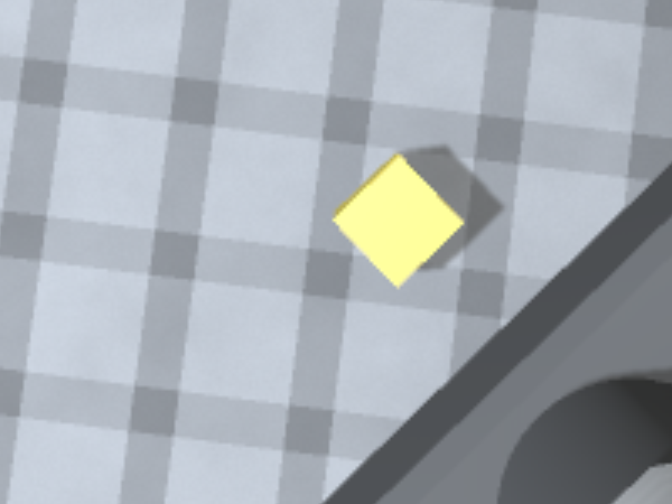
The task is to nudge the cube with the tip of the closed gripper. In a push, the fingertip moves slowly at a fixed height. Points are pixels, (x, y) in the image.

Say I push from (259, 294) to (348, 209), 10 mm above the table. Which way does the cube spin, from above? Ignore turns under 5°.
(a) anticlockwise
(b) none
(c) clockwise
c
